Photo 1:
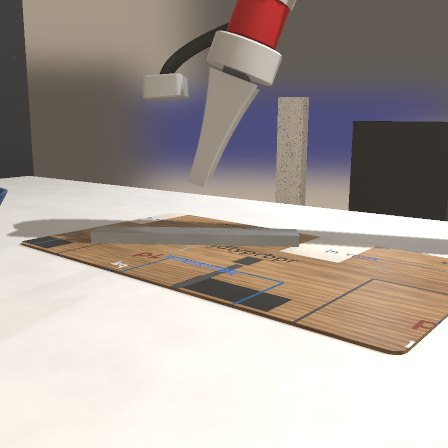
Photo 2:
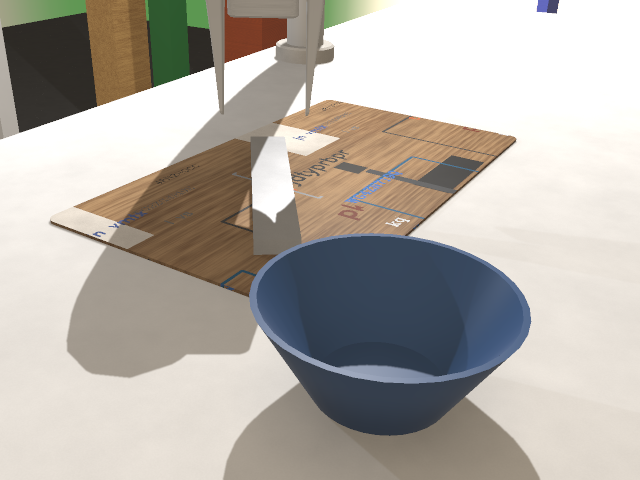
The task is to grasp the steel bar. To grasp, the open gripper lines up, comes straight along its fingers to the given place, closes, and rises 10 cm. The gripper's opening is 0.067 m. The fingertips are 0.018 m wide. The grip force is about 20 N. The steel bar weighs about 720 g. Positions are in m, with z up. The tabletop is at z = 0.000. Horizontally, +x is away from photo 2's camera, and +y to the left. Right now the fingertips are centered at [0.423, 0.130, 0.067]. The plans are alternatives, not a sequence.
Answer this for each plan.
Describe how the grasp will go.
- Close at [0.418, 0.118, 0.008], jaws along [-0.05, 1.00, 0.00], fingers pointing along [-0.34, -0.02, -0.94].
It's held firmly, and lifts cleanly.
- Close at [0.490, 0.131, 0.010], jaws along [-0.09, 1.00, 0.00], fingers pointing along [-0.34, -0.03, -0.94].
It swings in the fingers, since they grip too far from its center of mass.
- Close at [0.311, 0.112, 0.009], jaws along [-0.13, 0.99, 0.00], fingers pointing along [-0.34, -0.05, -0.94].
It swings in the fingers, since they grip too far from its center of mass.
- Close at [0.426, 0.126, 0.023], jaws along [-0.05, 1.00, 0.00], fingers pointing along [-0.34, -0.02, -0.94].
The fingers miss it, and close on air.
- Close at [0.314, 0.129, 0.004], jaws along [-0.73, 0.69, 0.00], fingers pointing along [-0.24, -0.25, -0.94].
A finger hits the steel bar on the way in.
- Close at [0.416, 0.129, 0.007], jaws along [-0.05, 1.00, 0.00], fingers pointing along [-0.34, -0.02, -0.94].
It's held firmly, and lifts cleanly.
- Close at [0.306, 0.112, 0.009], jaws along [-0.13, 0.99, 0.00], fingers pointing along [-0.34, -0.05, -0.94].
It swings in the fingers, since they grip too far from its center of mass.
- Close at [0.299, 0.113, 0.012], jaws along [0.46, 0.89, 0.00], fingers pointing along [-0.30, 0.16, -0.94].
It slips out as the fingers close.
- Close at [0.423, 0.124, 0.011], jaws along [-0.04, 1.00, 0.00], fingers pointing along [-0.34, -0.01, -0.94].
It's held firmly, and lifts cleanly.
